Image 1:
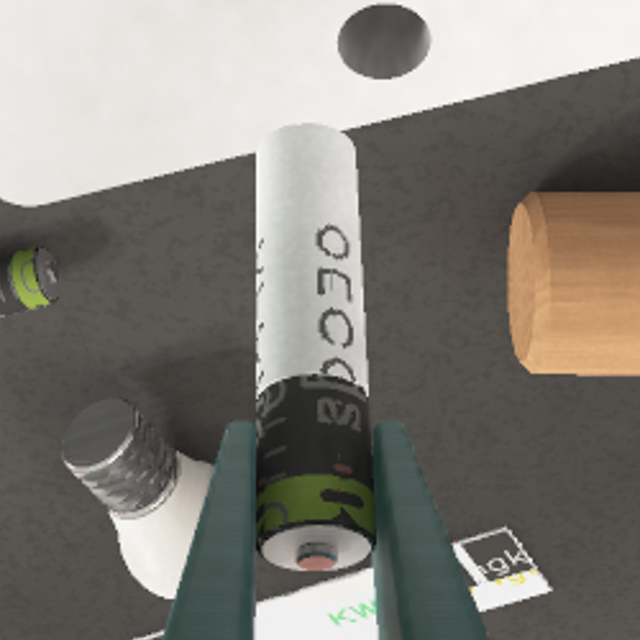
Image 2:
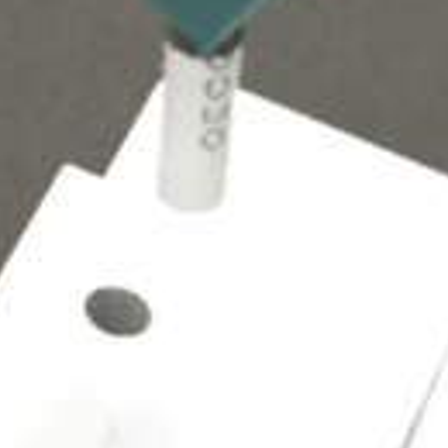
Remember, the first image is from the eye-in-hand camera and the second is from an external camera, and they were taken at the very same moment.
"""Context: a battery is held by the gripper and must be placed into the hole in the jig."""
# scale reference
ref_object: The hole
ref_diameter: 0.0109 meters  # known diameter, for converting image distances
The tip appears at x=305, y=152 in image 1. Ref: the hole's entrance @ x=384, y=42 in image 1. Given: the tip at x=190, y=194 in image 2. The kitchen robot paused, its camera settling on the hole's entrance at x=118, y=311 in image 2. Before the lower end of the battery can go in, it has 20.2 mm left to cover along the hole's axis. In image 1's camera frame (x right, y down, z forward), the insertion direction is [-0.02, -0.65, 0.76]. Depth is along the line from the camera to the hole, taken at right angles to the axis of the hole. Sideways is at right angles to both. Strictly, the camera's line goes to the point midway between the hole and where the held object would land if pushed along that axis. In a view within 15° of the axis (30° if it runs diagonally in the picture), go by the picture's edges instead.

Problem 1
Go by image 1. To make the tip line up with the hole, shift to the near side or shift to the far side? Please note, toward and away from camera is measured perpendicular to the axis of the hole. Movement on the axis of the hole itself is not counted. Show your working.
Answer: Image 1: tip at x=305, y=152, hole at x=384, y=42
Image 2: tip at x=190, y=194, hole at x=118, y=311
Let g be the gap along the axis, d the offset away from image 1's camera, and s the offset to the right in image 1
s ≈ -9.4 mm
In image 1 it looks 10.7 mm out along the axis: 0.59 g + 0.8 d + 0.04 s = 10.7
In image 2 it looks 4.6 mm across the axis (right is positive): -0.93 d - 0.36 s = 4.6
Solving: g = 20.5 mm, d = -1.3 mm
Answer: Far side
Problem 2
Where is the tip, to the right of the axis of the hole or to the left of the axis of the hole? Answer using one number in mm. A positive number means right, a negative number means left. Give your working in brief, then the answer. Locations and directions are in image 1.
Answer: Tip at x=305, y=152, hole at x=384, y=42
Gap along the axis ≈ 20.2 mm
Pushed straight in, it lands at x=302, y=38
Its miss has a component of 80.9 px left
Scale that way ≈ 8.62 px/mm
Offset = 80.9 / 8.62 = 9.4 mm
Answer: -9.4
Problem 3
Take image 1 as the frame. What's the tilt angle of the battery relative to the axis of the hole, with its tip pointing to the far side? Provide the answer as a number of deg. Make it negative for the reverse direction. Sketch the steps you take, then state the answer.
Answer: Tip at x=305, y=152
30 mm back along its center line: x=312, y=405
If it were straight, that would be at x=311, y=369
The difference has a component of 41.1 px to the far side
At about 7.19 px/mm, that's 41.1 / 7.19 = 5.7 mm
Its rear end leans asin(5.7 / 30) = 11° that way, so its tip points to the near side
Answer: -11
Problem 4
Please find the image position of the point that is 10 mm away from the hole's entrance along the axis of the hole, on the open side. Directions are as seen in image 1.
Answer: x=389, y=95
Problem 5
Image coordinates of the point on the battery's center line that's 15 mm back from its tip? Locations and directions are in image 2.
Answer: x=197, y=116
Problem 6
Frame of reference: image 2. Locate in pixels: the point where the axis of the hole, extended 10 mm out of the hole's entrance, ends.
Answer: x=132, y=268
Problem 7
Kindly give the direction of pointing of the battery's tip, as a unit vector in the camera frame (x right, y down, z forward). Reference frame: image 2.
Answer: [0.09, 0.78, 0.62]
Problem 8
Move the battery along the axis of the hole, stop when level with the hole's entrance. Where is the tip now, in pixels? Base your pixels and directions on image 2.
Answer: x=160, y=283
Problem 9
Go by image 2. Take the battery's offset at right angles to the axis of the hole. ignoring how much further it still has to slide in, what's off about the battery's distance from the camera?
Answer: it's too far
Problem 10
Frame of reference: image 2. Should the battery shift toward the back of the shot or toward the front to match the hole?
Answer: Toward the front
